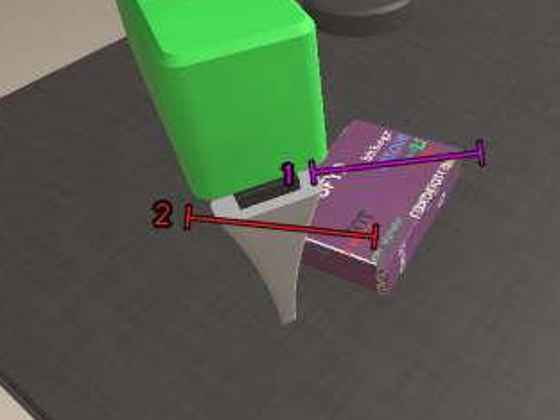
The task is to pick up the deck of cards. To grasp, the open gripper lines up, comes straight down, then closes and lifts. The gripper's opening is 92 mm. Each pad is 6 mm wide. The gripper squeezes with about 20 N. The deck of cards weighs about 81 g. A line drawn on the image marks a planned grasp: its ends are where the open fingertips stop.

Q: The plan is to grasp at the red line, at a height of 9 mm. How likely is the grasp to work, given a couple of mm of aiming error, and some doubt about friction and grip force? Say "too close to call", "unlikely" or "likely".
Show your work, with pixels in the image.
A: Open fingertips: [188, 217] and [375, 236]
Way in: a finger hits the deck of cards at [379, 220].
Answer: unlikely
